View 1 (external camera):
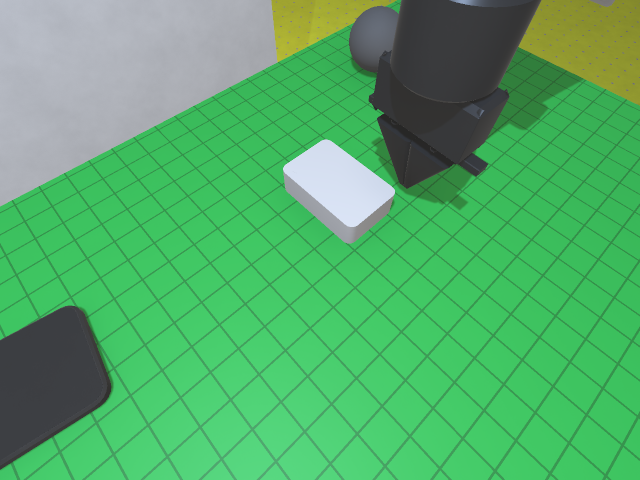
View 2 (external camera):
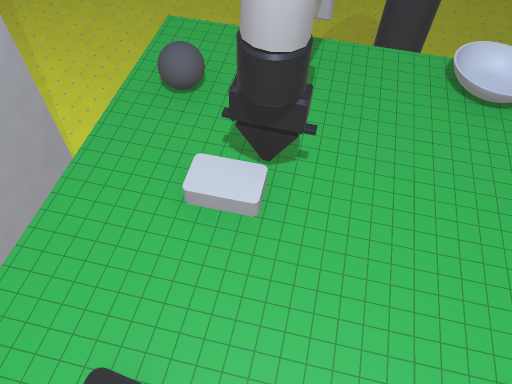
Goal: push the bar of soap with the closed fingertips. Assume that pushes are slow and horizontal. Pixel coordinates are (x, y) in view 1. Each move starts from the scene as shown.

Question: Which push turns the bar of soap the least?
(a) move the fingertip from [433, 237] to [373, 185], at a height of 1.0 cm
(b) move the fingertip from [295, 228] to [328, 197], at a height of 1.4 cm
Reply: (b)

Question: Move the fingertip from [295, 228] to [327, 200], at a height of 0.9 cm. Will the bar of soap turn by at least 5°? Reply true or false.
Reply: false

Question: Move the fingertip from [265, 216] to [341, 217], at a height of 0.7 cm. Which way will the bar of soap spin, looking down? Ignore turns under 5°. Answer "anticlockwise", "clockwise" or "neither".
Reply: anticlockwise
